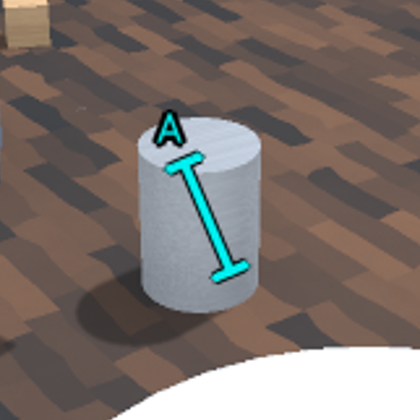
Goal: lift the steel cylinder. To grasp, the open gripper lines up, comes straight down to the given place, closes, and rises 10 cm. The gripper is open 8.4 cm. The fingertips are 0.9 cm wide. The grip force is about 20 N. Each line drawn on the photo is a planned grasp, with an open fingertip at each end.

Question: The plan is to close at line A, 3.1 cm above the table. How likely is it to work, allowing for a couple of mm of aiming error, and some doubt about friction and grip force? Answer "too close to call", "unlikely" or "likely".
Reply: likely
